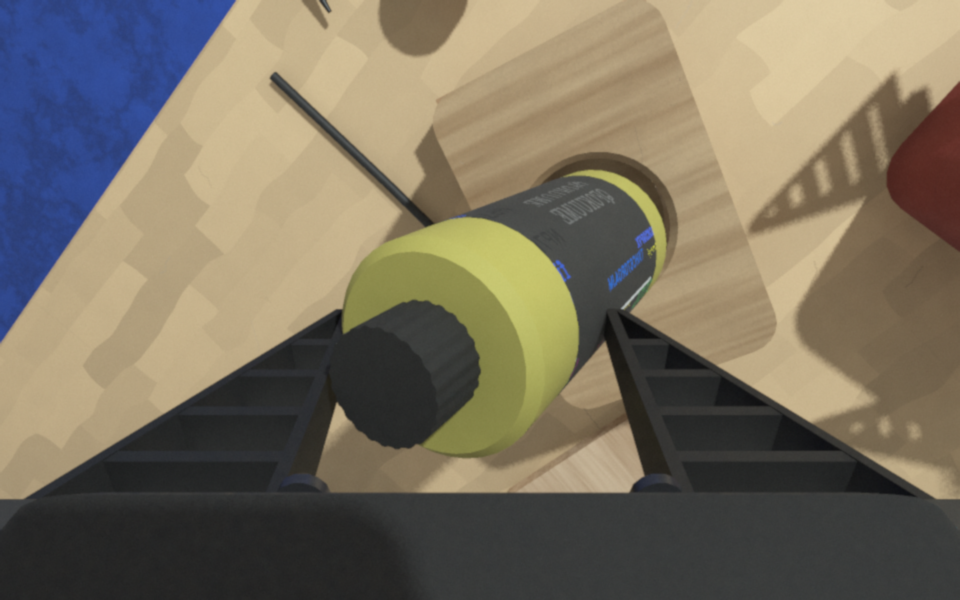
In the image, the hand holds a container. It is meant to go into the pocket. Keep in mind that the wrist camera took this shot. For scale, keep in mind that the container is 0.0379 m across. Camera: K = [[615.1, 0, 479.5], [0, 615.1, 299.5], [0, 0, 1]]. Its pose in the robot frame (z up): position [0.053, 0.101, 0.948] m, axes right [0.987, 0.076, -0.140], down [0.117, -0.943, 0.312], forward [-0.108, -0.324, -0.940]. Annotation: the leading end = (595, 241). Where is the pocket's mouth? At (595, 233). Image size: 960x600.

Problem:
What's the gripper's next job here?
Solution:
Swing the container's back end 20.5 degrees right, pivoting on its leading end. Shift the container 2.1 mm toward the bottom of the picture. Then guide it straight in.
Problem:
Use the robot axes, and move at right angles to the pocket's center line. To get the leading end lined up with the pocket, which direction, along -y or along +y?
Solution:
-y
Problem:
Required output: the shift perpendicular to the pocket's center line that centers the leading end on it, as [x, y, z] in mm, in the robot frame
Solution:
[0.9, -2.0, 0.0]
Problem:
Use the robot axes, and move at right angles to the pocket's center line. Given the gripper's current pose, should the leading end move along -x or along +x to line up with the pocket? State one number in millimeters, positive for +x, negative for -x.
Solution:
0.9
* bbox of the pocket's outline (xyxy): [522, 159, 670, 302]
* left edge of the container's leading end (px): (536, 234)
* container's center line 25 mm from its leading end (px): (560, 265)
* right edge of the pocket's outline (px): (670, 235)
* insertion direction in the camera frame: [0.14, -0.31, 0.94]
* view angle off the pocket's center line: 12.3 degrees
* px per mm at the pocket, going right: 3.4
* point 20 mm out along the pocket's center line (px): (597, 249)
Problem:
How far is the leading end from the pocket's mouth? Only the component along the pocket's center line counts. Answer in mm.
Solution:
Unclear when looking along the axis: probably 7 to 27 mm. A look from the side would help.
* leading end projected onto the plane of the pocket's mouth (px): (592, 226)
